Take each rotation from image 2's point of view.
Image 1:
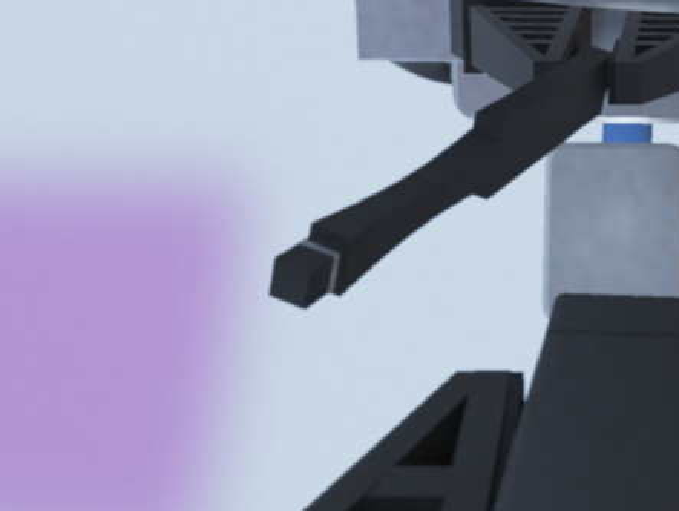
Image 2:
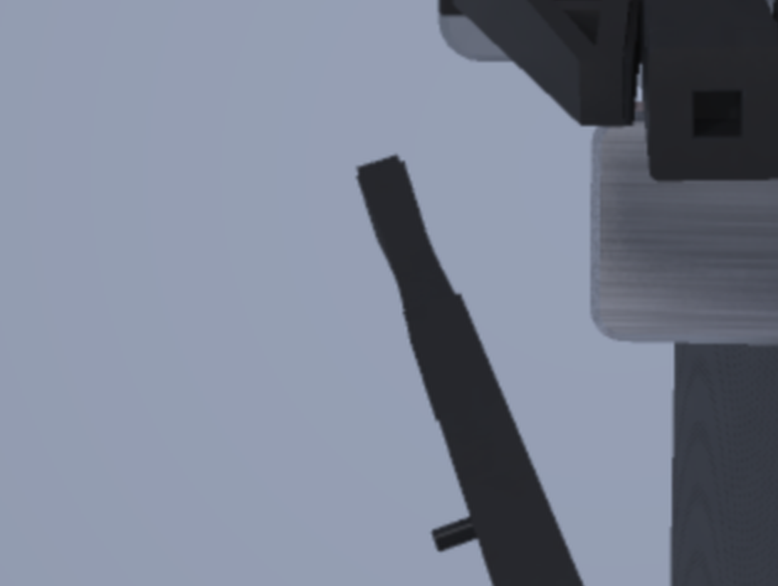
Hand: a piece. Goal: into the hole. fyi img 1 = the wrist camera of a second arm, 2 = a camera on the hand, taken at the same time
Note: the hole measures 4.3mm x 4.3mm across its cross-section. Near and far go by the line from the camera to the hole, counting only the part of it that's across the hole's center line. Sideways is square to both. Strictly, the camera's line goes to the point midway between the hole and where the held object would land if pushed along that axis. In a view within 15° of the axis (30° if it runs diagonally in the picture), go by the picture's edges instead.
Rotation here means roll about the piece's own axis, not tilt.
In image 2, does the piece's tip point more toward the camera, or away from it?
away
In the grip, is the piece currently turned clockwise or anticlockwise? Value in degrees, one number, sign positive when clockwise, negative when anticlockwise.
-14.0
